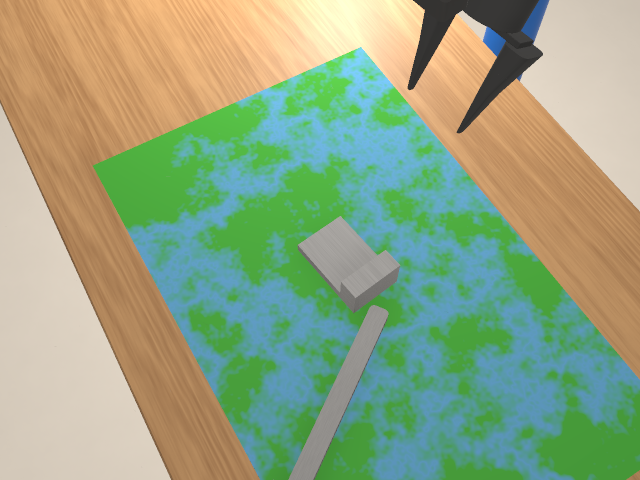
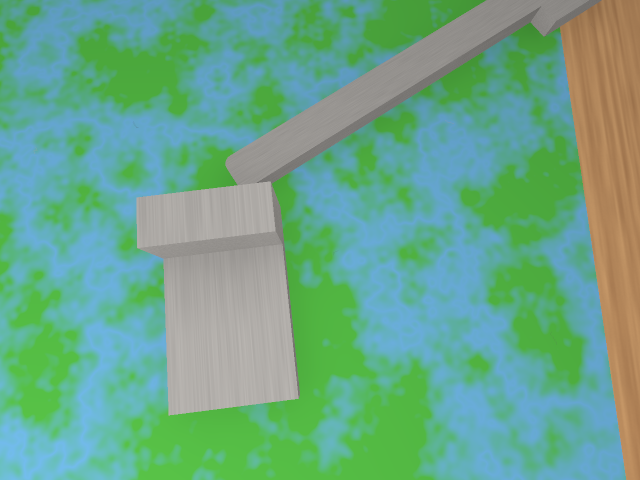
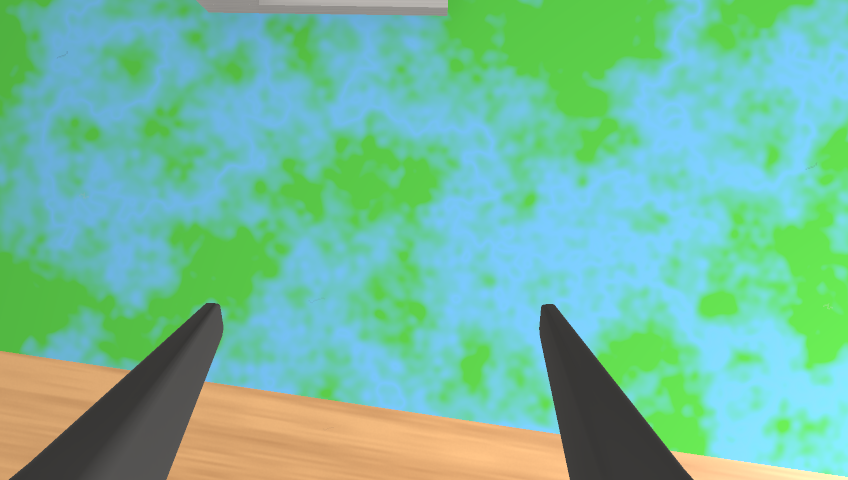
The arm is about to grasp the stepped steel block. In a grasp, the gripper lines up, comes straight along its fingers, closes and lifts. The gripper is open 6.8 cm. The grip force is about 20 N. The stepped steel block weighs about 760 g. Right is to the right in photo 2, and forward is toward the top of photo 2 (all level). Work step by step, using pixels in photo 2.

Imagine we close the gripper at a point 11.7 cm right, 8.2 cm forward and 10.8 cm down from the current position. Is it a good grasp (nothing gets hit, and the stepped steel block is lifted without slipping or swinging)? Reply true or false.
Open fingertips: (199, 159) and (209, 297)
Their height above the table: 2.1 cm
Way in: clear.
The fingers overlap it by 2.0 cm from their tips.
Width at the pads: 2.2 cm
Once gripped, the pads press on it head-on.
Weight: about 760 g
Center of mass: (223, 273)
The pads can hold that.
Answer: true
